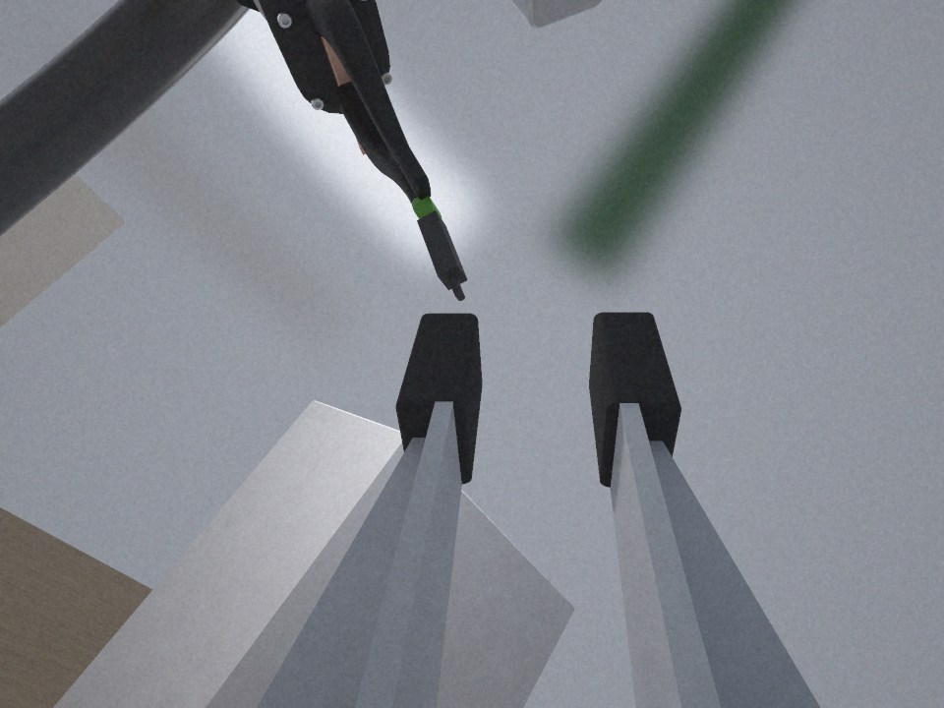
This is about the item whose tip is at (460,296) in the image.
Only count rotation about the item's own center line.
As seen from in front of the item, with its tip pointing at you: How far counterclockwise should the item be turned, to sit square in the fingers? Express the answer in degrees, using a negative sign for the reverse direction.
-16
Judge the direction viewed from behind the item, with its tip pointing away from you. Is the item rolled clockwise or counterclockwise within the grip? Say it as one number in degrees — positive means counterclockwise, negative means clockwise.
-16
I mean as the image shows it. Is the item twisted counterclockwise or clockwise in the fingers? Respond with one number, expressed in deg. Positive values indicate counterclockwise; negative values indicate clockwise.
16
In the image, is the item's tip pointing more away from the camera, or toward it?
Toward
